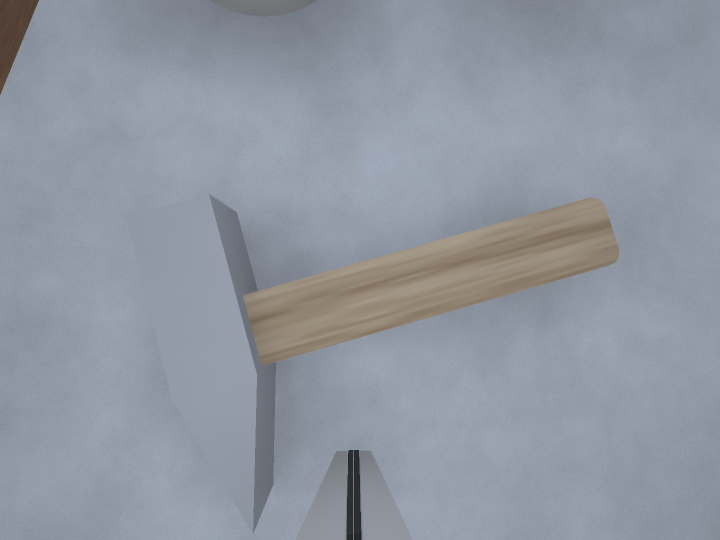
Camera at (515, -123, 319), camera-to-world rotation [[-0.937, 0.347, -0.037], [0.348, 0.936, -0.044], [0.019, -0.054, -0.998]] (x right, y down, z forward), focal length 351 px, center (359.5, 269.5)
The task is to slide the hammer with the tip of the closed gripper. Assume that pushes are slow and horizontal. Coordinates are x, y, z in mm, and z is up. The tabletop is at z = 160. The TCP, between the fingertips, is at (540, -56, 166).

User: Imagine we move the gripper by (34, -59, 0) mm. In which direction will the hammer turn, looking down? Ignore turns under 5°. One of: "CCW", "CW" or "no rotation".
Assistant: CW
